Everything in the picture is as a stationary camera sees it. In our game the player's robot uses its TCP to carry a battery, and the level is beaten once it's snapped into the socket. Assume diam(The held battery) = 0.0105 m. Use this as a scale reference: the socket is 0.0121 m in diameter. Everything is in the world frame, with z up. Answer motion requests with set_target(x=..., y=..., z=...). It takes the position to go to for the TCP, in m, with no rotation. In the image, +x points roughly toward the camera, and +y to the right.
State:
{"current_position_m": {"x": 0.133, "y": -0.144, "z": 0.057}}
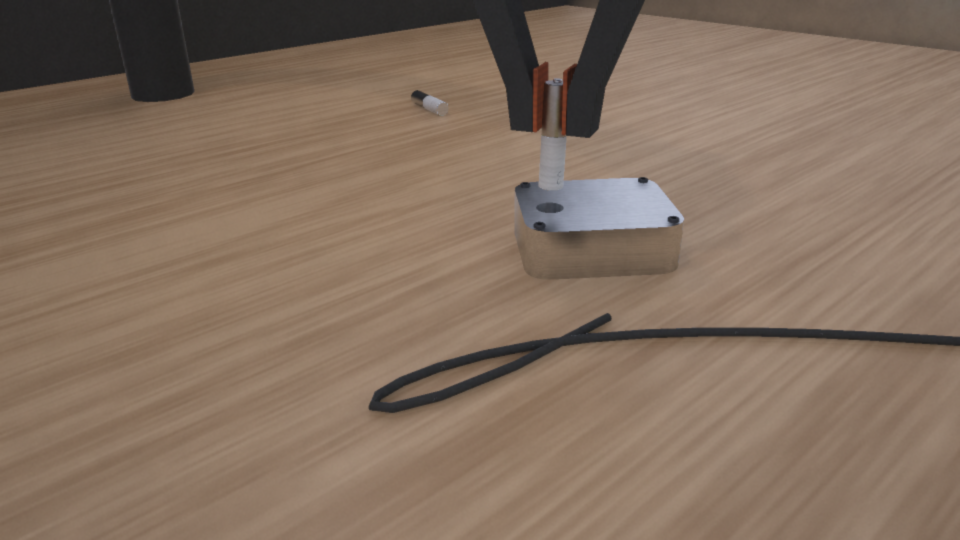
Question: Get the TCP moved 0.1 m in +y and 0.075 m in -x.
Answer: set_target(x=0.058, y=-0.044, z=0.057)

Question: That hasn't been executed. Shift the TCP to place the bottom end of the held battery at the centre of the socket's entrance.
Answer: set_target(x=0.131, y=-0.144, z=0.047)
